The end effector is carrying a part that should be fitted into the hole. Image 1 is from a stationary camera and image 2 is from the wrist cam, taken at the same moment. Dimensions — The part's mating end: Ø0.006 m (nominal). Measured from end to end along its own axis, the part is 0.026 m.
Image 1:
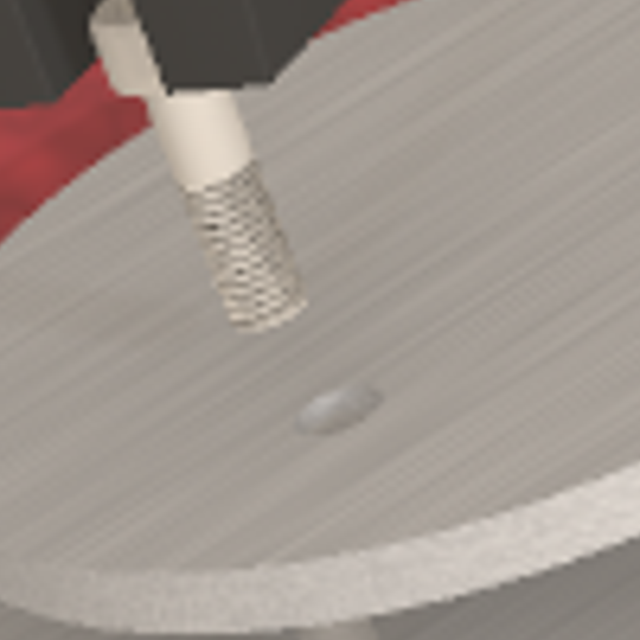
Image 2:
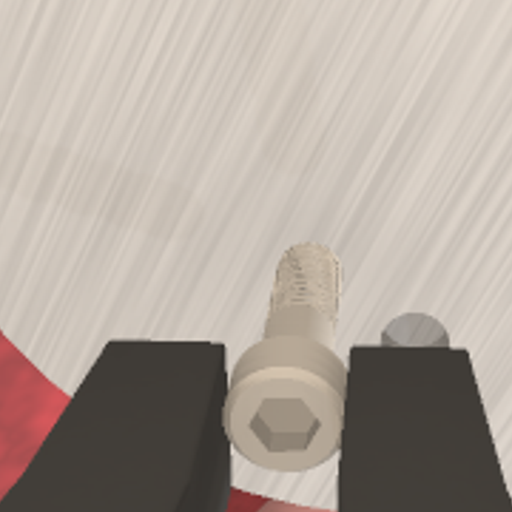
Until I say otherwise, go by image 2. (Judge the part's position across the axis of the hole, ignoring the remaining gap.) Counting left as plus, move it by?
-10.2 mm

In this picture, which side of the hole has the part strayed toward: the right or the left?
It has strayed toward the left.

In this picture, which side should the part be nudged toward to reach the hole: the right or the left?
It should be nudged toward the right.

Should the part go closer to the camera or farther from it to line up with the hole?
Farther

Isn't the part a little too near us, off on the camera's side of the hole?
Yes

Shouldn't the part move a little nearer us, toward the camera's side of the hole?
No
